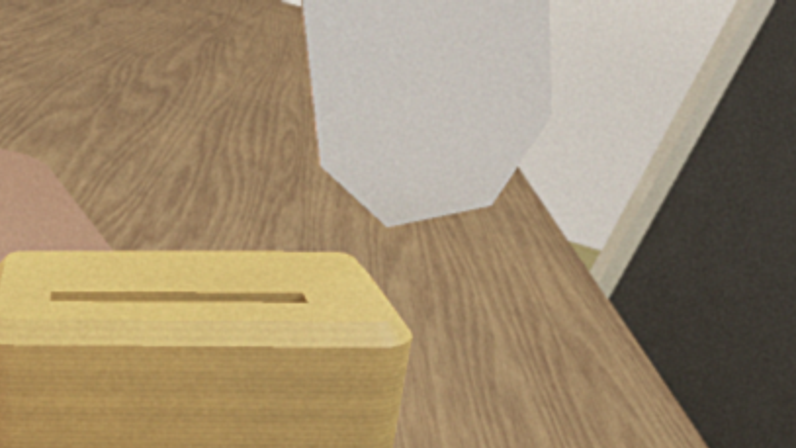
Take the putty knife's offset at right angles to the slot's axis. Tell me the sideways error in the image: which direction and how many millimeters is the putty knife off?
Right, 25.2 mm
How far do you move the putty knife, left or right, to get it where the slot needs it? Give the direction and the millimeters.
25.2 mm left
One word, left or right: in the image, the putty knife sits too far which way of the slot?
right
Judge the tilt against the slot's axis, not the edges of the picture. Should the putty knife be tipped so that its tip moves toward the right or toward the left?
Its tip should move toward the left.
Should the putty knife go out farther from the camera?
No
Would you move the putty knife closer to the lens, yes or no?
Yes
